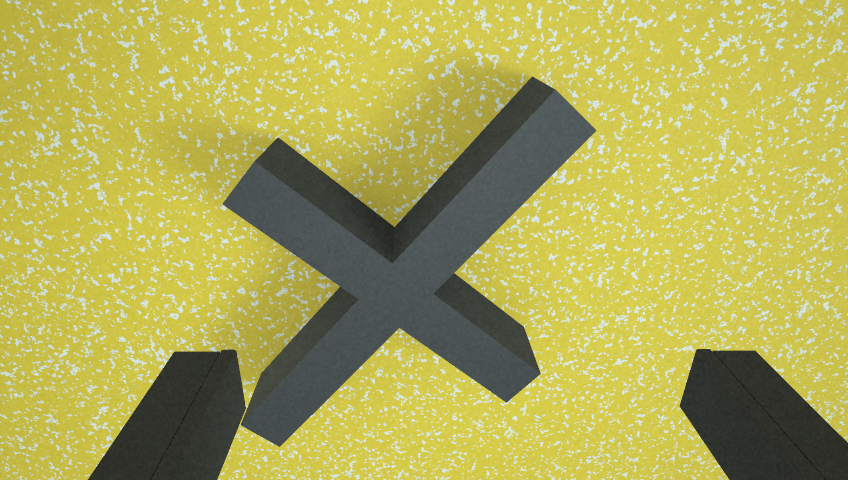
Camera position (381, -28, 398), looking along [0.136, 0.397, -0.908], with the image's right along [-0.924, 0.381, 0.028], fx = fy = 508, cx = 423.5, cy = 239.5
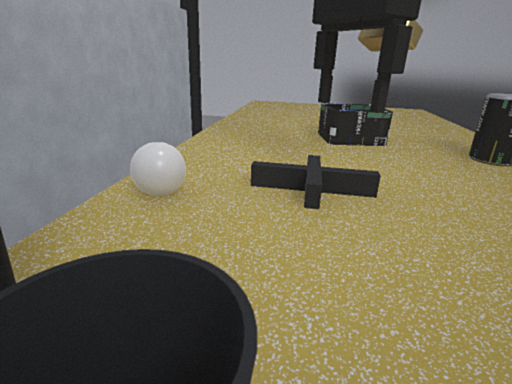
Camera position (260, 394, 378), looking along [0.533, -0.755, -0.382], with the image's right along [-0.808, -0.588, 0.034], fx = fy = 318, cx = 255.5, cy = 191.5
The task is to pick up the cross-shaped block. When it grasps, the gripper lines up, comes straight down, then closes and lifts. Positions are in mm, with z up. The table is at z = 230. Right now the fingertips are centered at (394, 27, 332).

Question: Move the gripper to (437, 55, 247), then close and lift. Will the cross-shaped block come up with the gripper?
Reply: No

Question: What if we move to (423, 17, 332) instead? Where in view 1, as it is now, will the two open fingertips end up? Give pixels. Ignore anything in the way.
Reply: (53, 392) and (502, 389)

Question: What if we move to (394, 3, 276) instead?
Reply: (259, 154) and (557, 157)
